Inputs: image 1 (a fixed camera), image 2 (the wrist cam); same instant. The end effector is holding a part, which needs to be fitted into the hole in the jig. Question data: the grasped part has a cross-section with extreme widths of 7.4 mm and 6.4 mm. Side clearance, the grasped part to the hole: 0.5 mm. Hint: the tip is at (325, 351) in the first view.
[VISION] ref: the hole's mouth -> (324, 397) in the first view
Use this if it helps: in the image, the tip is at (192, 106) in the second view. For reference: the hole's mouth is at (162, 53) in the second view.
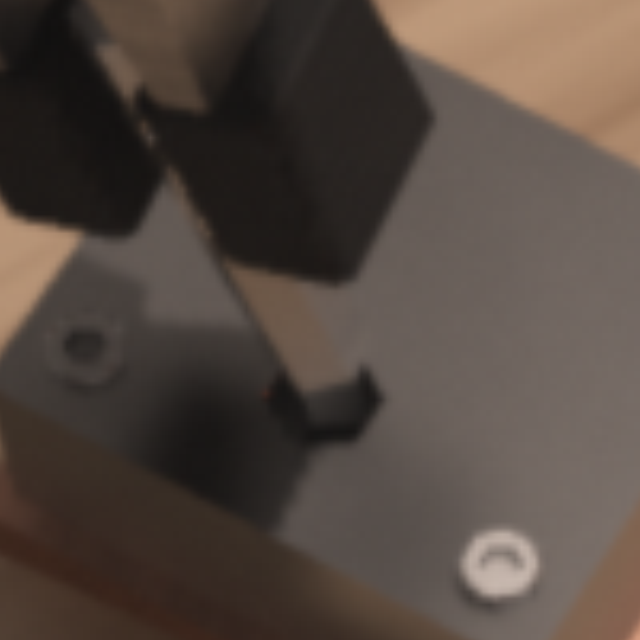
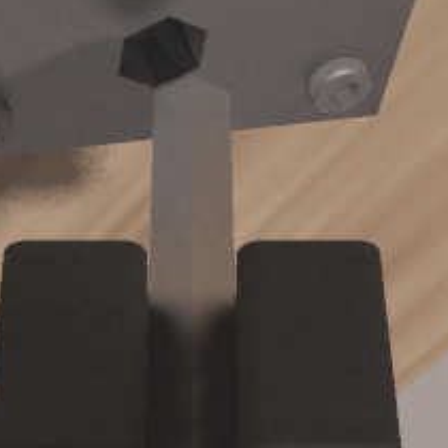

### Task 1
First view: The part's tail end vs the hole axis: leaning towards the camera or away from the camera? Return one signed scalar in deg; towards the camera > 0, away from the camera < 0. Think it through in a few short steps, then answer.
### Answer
Tip at (325, 351)
10 mm back along its center line: (278, 272)
If it were straight, that would be at (312, 289)
The difference has a component of 26.2 px away from the camera
At about 12.97 px/mm, that's 26.2 / 12.97 = 2.0 mm
Its tail end leans asin(2.0 / 10) = 12° that way, so its tip points towards the camera
=> -12
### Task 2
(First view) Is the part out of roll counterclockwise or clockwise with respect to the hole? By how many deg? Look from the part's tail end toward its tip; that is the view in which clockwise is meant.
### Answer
counterclockwise, 9 degrees
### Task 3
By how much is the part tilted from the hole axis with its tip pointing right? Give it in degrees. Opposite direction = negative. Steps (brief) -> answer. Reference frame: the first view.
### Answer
Tip at (325, 351)
10 mm back along its center line: (278, 272)
If it were straight, that would be at (312, 289)
The difference has a component of 30.4 px left
At about 14.69 px/mm, that's 30.4 / 14.69 = 2.1 mm
Its tail end leans asin(2.1 / 10) = 12° that way, so its tip points right
=> 12
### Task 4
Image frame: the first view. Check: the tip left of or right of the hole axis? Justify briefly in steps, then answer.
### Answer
Tip at (325, 351), hole at (324, 397)
Gap along the axis ≈ 7.2 mm
Pushed straight in, it lands at (333, 395)
Its miss has a component of 9.8 px right
Scale that way ≈ 14.19 px/mm
Offset = 9.8 / 14.19 = 0.7 mm
=> right
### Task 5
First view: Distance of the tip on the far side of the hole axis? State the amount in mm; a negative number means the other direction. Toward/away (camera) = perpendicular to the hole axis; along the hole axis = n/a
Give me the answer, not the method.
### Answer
0.1
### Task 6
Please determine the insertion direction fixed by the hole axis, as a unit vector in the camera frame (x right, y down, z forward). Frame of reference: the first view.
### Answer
[-0.11, 0.37, 0.92]
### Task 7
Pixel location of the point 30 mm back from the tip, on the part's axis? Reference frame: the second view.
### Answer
(192, 396)
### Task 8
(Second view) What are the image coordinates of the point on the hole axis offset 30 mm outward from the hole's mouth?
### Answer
(270, 322)
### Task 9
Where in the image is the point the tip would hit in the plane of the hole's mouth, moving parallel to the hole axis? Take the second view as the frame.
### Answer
(168, 48)
